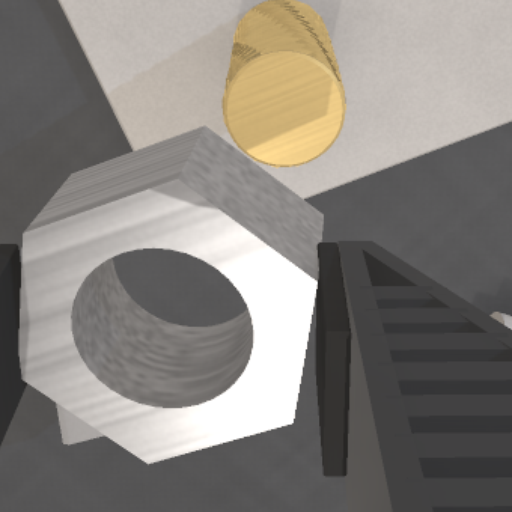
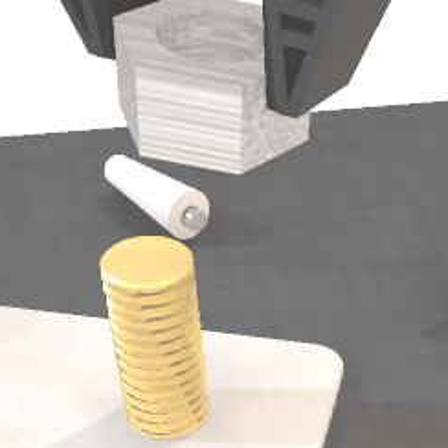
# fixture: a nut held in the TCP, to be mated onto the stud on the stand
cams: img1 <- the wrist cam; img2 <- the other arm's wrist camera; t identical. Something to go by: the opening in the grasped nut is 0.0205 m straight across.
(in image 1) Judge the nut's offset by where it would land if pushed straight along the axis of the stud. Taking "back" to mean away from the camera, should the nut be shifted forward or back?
forward
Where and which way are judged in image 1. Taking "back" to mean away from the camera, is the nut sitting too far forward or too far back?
too far back
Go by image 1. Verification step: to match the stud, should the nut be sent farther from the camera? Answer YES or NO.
NO
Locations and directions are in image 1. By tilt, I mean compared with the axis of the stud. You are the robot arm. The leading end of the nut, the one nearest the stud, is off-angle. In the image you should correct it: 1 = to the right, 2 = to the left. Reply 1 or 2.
2
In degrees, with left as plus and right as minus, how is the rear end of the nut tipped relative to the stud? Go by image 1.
+6°
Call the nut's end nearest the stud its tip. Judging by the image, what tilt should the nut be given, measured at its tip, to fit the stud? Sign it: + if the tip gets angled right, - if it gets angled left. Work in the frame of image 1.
-6°
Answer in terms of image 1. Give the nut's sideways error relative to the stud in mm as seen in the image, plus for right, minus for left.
-11.6 mm
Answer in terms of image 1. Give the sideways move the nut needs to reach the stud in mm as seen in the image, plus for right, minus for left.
+11.6 mm
